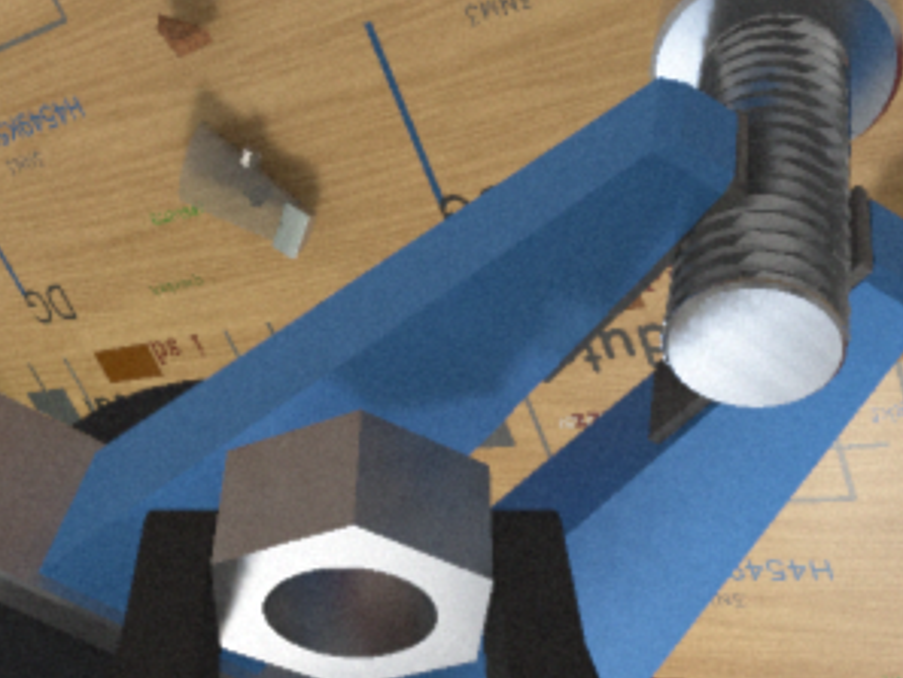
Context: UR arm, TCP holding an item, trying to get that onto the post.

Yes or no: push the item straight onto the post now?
No. Swing the item's tail end 11° left, pivoting on its leading end. Move the item 25 mm right and 18 mm to the near side. Then push it straight on.
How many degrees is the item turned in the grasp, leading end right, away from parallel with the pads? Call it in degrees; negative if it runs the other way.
3
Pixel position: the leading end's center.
(356, 499)
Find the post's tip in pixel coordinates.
(752, 350)
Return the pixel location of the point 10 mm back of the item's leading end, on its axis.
(349, 612)
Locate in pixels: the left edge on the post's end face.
(664, 333)
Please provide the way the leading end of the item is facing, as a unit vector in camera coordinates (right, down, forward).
[0.05, -0.78, 0.63]
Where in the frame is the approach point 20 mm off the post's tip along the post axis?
(734, 606)
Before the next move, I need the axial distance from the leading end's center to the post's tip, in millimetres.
5 mm
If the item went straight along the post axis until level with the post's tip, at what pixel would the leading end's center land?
(373, 446)
